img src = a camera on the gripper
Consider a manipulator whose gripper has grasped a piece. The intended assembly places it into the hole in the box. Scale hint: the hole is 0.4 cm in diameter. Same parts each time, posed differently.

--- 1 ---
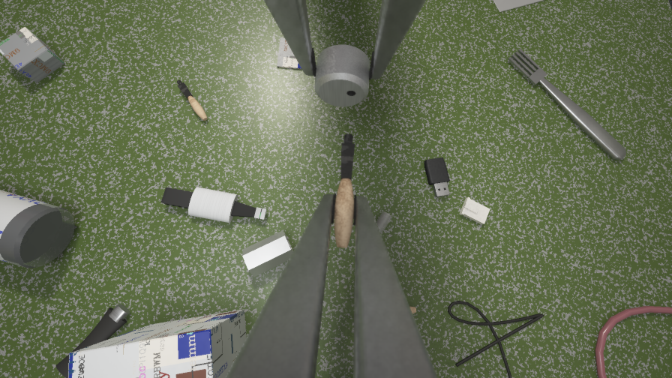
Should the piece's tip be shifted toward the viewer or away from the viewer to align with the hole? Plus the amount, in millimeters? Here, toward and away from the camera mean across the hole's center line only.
0.0 mm
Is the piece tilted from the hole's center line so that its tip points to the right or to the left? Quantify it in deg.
0°
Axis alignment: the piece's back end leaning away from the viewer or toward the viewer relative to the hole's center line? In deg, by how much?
0°
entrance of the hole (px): [351, 93]

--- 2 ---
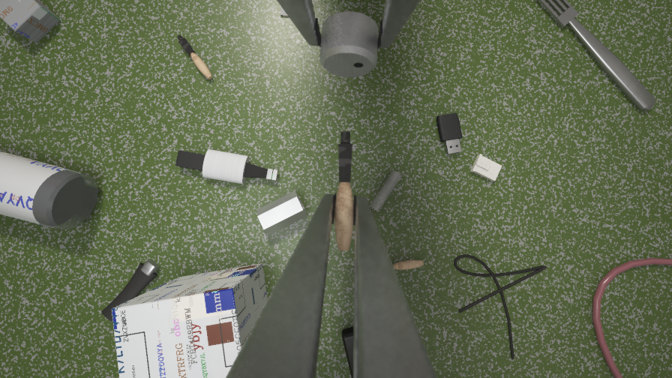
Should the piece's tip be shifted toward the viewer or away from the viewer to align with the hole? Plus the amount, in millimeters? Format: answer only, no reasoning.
away, 3.7 mm
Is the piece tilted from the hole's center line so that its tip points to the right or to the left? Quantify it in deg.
left, 2°
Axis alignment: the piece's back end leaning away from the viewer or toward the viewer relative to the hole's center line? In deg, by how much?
away, 7°
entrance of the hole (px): [358, 65]

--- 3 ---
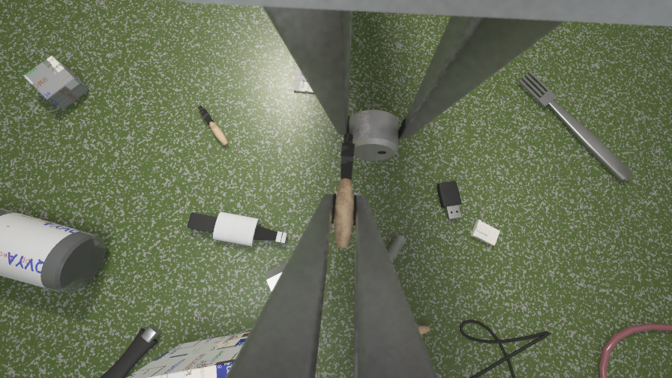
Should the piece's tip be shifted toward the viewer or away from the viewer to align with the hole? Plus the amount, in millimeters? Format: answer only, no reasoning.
away, 19.8 mm
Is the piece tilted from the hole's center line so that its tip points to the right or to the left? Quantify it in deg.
0°
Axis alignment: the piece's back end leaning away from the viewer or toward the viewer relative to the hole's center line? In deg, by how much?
0°
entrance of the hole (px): [381, 152]

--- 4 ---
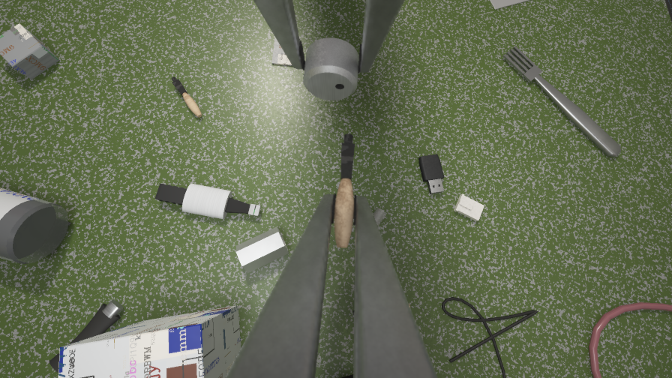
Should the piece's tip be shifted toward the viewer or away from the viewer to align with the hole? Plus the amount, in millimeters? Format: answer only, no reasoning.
toward, 0.7 mm
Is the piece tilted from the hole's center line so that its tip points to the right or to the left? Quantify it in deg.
0°
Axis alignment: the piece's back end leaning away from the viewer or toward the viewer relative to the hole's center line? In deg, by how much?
0°
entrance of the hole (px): [339, 86]

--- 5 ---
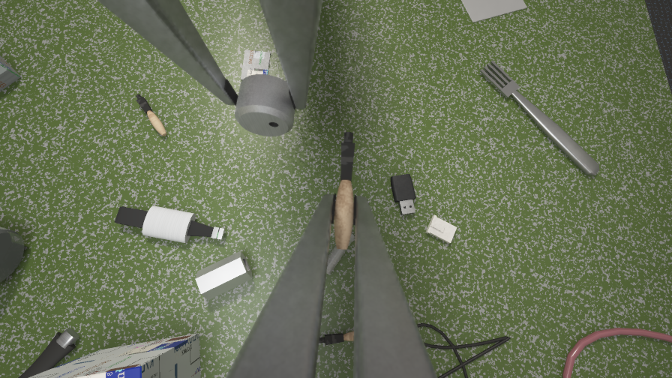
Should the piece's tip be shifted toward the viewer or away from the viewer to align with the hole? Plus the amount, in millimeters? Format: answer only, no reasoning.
away, 5.5 mm
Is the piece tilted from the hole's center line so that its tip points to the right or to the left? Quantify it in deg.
left, 1°
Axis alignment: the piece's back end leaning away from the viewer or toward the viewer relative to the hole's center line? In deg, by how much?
away, 9°
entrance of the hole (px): [273, 124]

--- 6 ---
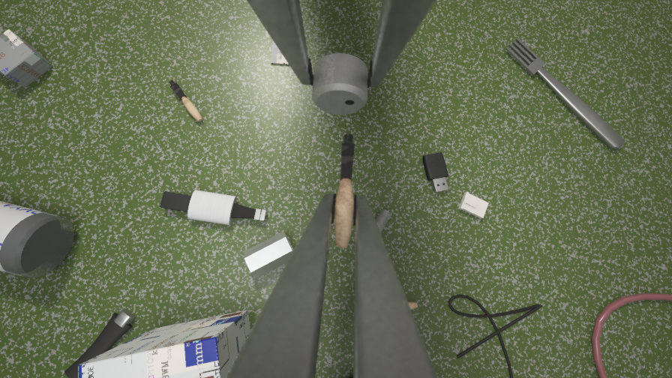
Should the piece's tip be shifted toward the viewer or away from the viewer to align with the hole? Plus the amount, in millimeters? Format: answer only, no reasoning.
0.0 mm
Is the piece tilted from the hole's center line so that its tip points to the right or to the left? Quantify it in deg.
right, 2°
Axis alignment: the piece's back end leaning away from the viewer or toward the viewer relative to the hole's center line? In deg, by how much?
toward, 3°
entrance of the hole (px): [349, 102]

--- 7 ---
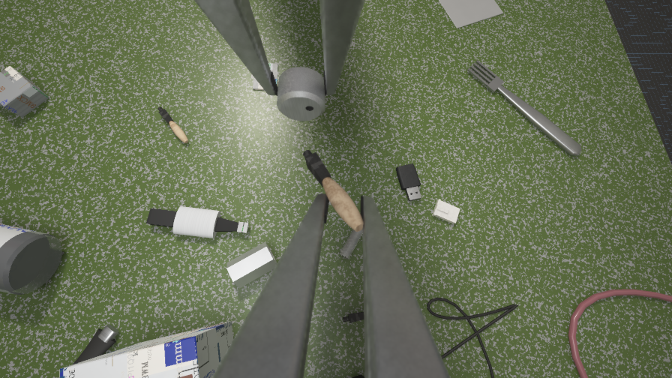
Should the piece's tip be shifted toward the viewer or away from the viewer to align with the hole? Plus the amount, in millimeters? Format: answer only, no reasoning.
away, 6.4 mm
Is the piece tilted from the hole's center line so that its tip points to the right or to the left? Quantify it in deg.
left, 25°
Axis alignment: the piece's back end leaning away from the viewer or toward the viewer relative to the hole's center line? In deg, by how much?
toward, 25°
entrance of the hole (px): [309, 108]

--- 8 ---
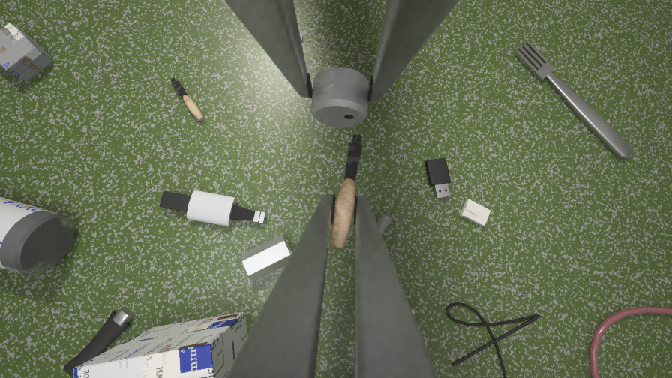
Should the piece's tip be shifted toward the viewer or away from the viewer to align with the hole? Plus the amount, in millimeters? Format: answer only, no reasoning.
toward, 0.5 mm
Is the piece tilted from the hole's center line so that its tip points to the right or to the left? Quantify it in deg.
right, 7°
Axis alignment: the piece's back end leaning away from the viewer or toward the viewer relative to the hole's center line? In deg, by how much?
toward, 3°
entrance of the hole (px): [349, 117]
